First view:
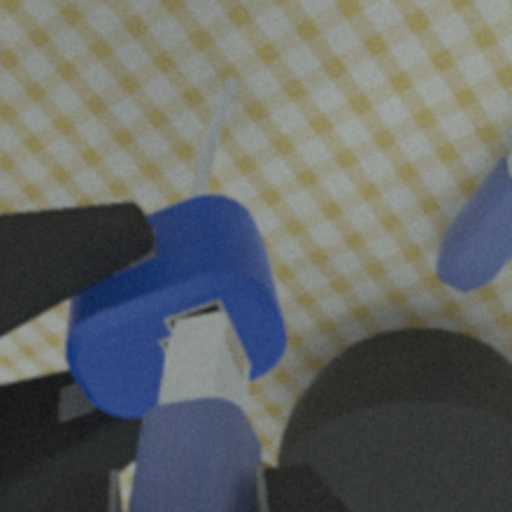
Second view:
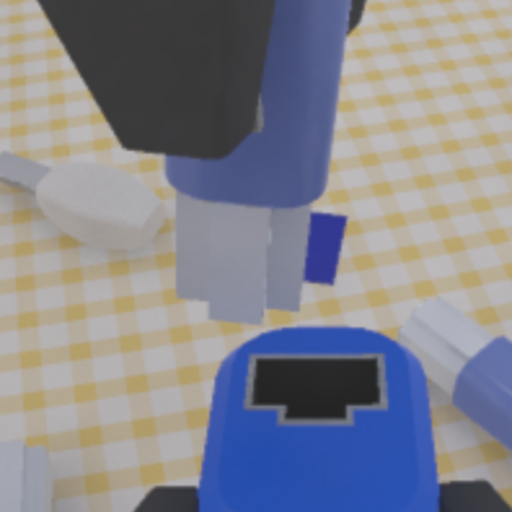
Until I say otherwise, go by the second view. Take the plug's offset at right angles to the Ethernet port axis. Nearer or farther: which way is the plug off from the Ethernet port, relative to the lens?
Farther
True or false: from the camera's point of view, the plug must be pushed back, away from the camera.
False
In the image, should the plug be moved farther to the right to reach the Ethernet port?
Yes
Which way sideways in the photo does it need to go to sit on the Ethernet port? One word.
right
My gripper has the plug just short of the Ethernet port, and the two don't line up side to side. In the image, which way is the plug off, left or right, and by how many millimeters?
Left, 7 mm
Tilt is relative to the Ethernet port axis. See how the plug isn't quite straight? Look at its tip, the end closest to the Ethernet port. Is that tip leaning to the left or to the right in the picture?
Left
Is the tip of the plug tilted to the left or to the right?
The tip is tilted to the left.
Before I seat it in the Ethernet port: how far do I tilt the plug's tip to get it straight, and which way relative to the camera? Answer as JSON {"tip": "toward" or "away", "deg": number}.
{"tip": "toward", "deg": 13}
